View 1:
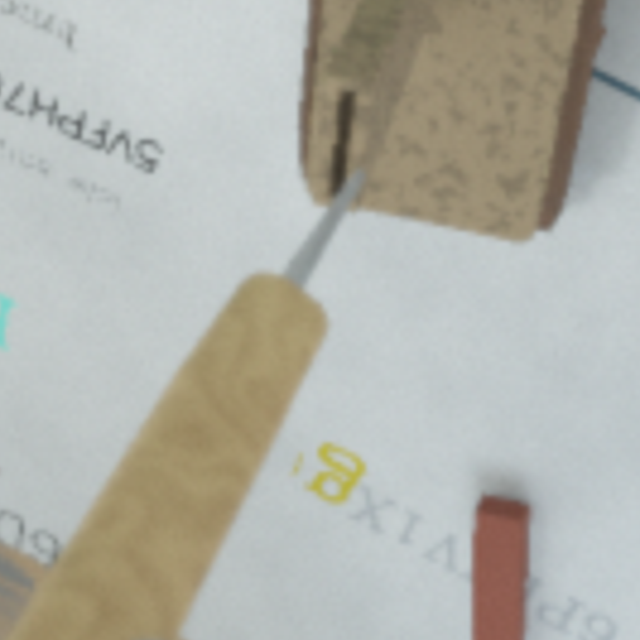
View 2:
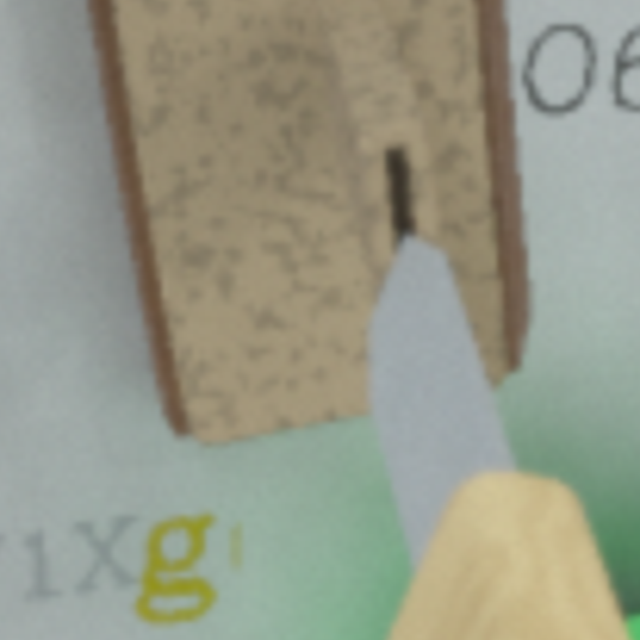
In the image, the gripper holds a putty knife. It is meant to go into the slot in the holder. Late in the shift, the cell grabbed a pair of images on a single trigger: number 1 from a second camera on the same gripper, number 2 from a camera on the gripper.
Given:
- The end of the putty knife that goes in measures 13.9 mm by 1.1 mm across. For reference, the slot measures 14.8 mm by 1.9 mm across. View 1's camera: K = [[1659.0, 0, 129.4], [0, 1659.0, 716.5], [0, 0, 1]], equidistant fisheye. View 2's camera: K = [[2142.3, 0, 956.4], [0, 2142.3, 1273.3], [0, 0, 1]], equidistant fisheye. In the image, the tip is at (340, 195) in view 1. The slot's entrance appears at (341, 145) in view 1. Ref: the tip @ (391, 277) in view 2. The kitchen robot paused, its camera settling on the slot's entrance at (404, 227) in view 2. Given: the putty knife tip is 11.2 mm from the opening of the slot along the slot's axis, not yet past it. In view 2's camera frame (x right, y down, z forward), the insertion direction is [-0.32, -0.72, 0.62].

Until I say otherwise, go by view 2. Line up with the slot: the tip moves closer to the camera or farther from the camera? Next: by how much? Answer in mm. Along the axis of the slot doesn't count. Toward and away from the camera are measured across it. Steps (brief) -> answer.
View 2: tip at (391, 277), slot at (404, 227)
View 1: tip at (340, 195), slot at (341, 145)
Let g be the gap along the axis, d the offset away from view 2's camera, and s the offset to the right in view 2
s ≈ -2.2 mm
In view 2 it looks 3.6 mm out along the axis: 0.35 g + 0.94 d + 0.02 s = 3.6
In view 1 it looks 5.2 mm out along the axis: 0.51 g - 0.79 d + 0.34 s = 5.2
Solving: g = 11.2 mm, d = -0.3 mm
Answer: farther, 0.3 mm
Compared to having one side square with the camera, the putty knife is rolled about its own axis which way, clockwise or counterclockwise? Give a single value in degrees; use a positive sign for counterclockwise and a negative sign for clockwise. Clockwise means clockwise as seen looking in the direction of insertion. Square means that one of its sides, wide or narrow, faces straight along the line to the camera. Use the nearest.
-34
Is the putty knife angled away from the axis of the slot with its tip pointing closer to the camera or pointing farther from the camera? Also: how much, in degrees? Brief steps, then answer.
If it were straight, the putty knife would be seen about 22° from end-on
It's seen about 31° from end-on
Its back end leans 31 - 22 = 9° farther from the camera, so its tip points closer to the camera
Answer: closer, 9°
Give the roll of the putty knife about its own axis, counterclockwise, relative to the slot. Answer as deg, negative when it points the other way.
-26
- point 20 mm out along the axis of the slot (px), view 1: (304, 231)
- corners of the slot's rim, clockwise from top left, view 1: (338, 90), (355, 93), (343, 199), (327, 196)
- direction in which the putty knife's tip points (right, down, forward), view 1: [0.31, -0.61, 0.73]
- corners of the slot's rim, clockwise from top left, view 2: (383, 150), (406, 146), (424, 302), (402, 306)
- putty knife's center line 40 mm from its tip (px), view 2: (476, 566)
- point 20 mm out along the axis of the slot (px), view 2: (431, 311)
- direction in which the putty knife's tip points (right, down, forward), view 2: [-0.33, -0.81, 0.49]
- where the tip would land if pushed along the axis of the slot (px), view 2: (378, 232)
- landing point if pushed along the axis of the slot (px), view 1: (359, 149)
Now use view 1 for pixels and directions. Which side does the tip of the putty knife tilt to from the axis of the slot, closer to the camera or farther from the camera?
farther
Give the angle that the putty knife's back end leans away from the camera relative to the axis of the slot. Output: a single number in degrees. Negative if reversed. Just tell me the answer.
-8
